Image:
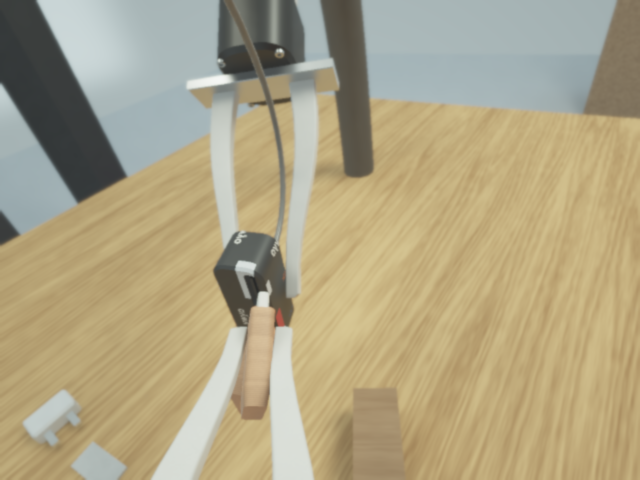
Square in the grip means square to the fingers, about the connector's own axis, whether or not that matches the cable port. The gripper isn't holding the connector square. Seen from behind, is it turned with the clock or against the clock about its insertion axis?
It's turned with the clock.
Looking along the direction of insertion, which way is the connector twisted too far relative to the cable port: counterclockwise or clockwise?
clockwise
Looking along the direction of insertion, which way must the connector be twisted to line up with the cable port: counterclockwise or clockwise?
counterclockwise
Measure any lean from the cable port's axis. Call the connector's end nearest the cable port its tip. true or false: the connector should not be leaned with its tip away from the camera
false
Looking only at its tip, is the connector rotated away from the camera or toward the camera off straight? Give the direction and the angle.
Toward the camera, 4°
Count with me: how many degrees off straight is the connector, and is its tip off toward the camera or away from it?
4 degrees, toward the camera.
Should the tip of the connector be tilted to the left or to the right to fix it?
The tip should be tilted to the right.
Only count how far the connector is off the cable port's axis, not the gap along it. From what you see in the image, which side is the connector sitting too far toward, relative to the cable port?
The right
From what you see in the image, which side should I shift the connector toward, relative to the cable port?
The left
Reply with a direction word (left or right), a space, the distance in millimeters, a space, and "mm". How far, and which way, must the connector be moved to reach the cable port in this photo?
left 4.9 mm
